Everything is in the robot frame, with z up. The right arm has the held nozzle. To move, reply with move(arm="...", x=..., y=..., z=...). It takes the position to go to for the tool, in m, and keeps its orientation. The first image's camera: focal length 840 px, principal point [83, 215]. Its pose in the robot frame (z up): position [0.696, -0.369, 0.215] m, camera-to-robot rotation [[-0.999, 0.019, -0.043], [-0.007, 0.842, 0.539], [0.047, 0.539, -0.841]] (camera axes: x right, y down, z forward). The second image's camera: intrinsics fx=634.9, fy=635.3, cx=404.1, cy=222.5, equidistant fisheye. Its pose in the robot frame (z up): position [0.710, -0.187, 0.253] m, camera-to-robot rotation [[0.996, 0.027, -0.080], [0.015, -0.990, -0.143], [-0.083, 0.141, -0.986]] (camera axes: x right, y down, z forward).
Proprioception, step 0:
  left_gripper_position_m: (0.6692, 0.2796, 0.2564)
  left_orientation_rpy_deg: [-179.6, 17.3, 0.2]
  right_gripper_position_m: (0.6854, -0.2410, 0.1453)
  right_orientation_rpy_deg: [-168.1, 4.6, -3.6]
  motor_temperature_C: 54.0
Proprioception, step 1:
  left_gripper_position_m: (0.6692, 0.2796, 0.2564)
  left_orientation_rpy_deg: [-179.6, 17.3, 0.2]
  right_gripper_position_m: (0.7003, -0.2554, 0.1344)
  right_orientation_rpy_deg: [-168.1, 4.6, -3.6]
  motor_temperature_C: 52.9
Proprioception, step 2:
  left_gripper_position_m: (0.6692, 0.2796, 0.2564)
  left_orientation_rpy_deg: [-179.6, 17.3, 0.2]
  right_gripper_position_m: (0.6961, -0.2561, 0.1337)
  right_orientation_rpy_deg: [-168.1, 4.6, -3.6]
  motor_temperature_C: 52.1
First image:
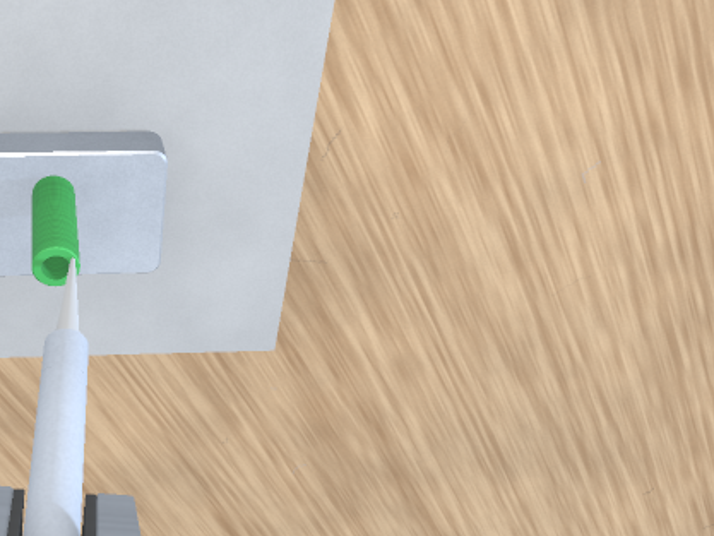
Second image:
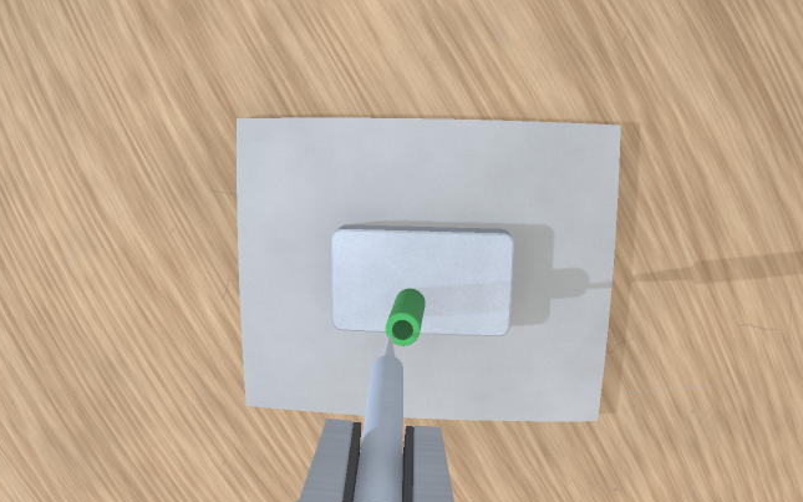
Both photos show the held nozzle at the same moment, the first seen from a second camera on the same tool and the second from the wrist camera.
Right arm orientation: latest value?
[-168.1, 4.6, -3.6]
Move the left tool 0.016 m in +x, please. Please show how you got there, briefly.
Now at (0.6692, 0.2796, 0.2564)
Move by (0.0160, 0.0000, 0.0000)
x: 0.6692 + 0.0160 = 0.6852
y: 0.2796 + 0.0000 = 0.2796
z: 0.2564 + 0.0000 = 0.2564
Answer: move(arm="left", x=0.6852, y=0.2796, z=0.2564)
